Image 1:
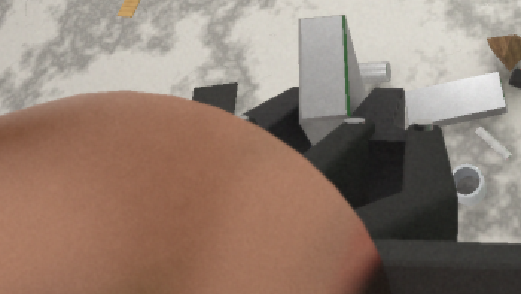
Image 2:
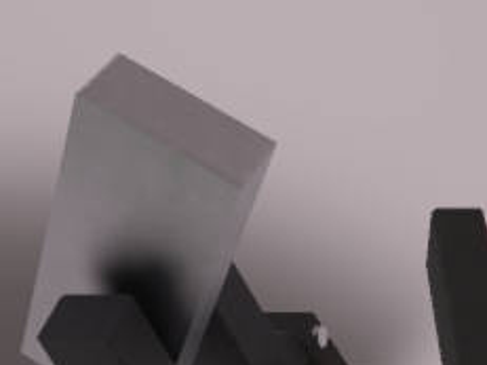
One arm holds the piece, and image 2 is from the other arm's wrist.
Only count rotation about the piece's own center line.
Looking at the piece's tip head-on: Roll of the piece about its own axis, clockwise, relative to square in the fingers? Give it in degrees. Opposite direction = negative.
8.4
